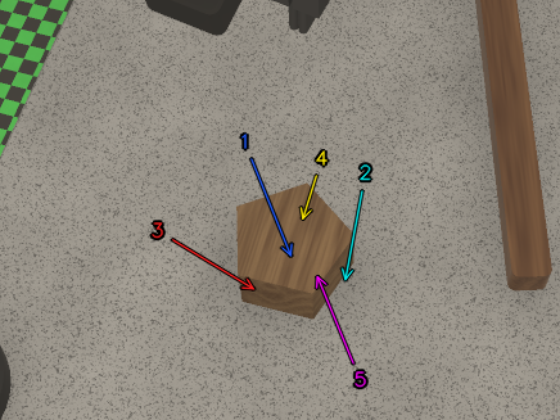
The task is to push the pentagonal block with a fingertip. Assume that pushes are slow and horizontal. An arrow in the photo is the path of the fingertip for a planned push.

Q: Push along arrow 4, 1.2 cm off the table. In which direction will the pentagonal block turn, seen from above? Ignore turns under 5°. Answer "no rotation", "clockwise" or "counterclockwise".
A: no rotation

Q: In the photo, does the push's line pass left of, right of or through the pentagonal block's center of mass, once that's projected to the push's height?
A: Through it

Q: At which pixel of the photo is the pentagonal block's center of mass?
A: [290, 252]

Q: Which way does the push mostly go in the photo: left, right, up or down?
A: down

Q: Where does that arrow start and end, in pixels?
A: From [316, 175] to [302, 218]
